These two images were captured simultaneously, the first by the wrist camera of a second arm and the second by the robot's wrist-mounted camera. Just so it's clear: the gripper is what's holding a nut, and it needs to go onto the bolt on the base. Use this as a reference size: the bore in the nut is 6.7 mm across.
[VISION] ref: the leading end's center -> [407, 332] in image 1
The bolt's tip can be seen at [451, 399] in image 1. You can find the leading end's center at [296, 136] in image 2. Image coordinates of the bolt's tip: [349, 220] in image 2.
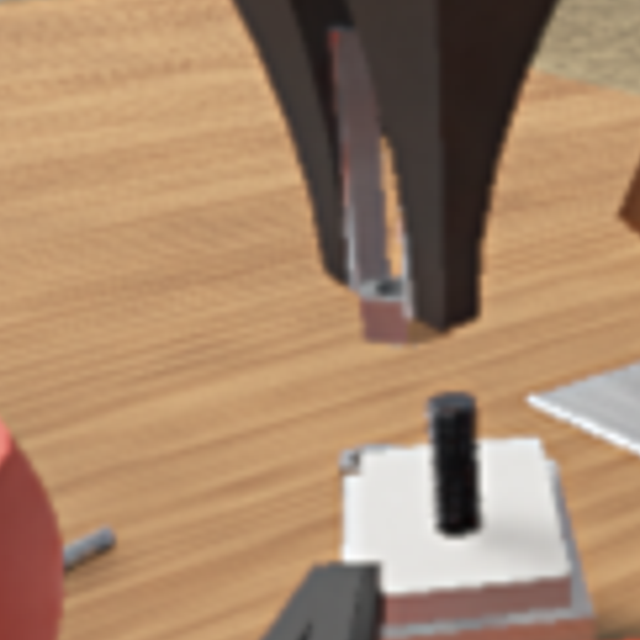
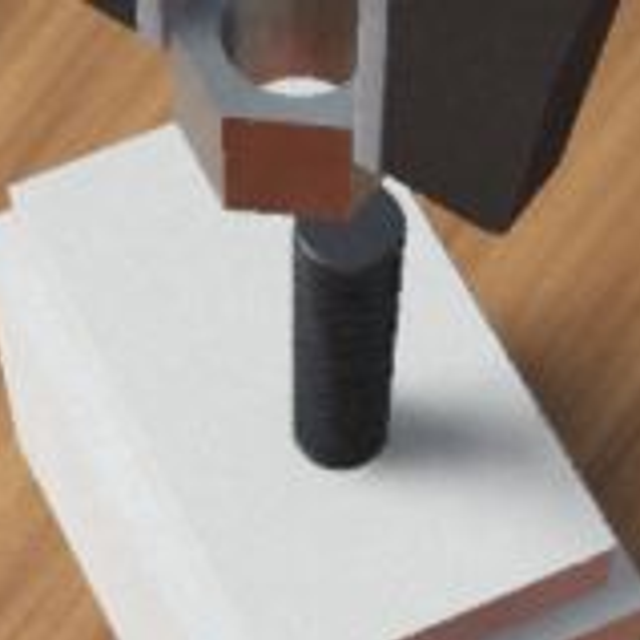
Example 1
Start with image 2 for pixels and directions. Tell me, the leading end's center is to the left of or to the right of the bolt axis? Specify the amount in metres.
0.0027 m left

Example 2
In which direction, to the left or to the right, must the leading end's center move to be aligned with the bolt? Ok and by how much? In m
0.0027 m right

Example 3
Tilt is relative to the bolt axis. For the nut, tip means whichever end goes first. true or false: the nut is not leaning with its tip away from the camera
true

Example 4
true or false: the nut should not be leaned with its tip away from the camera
false

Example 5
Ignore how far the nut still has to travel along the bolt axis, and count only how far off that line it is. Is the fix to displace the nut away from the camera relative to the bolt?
Yes

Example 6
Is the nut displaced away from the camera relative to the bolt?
No
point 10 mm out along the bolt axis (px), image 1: [446, 316]
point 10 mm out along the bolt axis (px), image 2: [358, 48]
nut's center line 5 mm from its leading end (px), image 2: [298, 35]
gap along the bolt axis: 0.0094 m
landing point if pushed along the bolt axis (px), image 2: [294, 290]
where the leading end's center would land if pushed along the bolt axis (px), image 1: [412, 411]

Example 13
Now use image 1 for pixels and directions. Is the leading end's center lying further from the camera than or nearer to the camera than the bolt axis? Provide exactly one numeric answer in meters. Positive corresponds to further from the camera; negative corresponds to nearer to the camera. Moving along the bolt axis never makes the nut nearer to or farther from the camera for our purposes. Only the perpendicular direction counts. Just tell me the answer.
-0.0026
